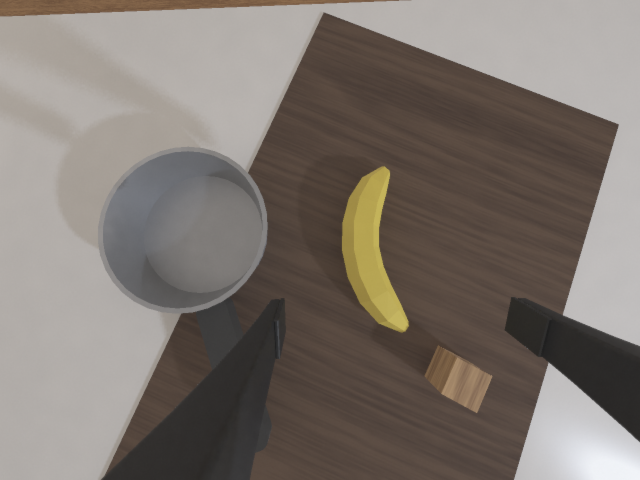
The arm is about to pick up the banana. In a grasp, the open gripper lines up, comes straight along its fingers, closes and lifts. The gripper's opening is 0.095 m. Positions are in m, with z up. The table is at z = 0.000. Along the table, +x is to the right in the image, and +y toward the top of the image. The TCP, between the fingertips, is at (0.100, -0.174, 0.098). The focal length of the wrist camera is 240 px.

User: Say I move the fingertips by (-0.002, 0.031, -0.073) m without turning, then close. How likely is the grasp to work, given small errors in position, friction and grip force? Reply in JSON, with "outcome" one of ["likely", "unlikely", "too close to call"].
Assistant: {"outcome": "too close to call"}

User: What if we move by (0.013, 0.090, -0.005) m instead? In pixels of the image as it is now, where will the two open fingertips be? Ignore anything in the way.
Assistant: (315, 123) and (509, 123)

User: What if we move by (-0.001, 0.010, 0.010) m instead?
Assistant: (279, 293) and (522, 292)

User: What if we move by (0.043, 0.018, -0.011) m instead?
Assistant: (379, 272) and (574, 271)

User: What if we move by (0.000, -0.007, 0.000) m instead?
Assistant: (285, 332) and (508, 330)

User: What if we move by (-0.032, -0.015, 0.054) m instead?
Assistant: (82, 448) and (568, 443)

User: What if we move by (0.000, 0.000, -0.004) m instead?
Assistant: (286, 313) and (499, 312)

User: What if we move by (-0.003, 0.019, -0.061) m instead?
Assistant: (293, 268) and (431, 267)
